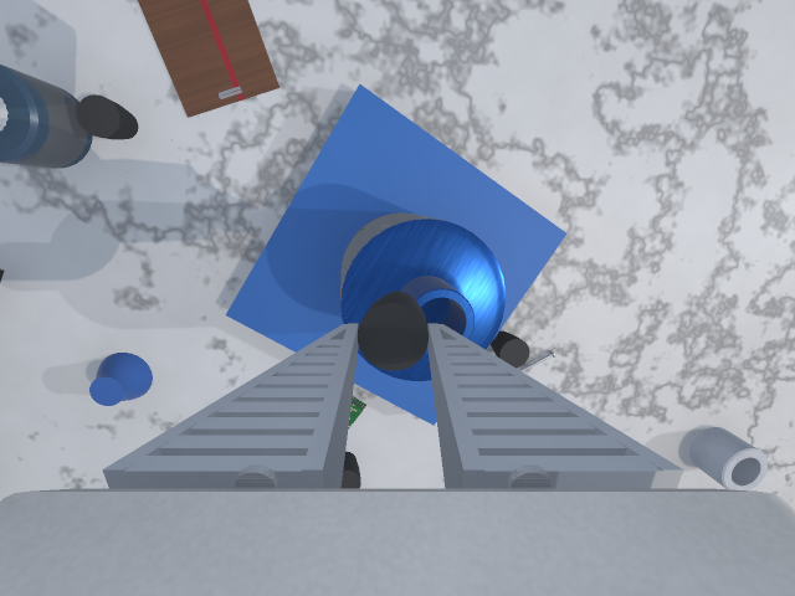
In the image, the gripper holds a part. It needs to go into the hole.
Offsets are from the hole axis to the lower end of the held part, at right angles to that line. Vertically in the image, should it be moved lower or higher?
Lower
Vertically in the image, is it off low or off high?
High
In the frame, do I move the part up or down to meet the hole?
down
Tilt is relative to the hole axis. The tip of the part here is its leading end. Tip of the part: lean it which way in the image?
Left
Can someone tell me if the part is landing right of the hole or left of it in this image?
It's landing left of it.
